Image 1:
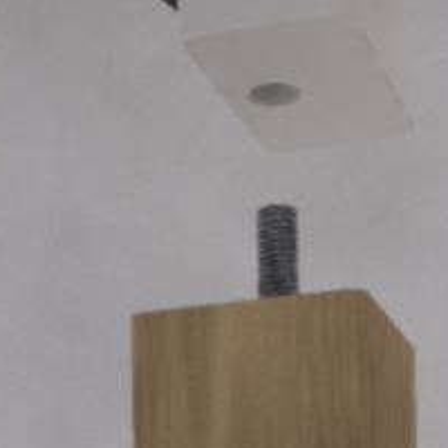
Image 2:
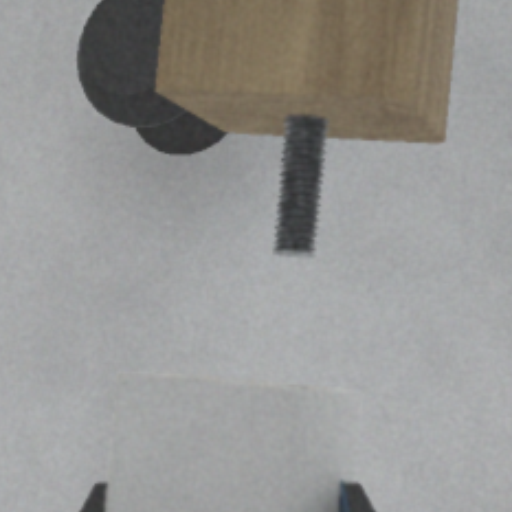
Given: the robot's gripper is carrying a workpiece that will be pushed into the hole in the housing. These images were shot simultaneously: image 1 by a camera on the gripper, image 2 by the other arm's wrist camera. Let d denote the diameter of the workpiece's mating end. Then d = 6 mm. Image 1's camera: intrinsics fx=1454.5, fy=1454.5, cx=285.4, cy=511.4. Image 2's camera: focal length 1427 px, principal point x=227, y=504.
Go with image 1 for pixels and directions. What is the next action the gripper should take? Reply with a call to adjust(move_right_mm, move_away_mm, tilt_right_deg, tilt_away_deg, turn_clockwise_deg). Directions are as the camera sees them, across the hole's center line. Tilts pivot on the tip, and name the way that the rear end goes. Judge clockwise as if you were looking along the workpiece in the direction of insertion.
adjust(0.0, 0.0, 0, 0, 0)
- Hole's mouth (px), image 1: x=275, y=95
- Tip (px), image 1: x=277, y=210
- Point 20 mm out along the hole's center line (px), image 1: x=277, y=231
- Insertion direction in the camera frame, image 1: [-0.02, -0.99, 0.16]
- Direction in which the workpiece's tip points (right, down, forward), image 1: [-0.02, -0.99, 0.16]
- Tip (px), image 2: x=293, y=255
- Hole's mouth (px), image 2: x=281, y=384
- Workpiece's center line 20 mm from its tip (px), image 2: x=309, y=99
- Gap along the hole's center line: 16.9 mm
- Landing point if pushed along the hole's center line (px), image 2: x=281, y=384
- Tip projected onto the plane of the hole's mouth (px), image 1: x=275, y=95
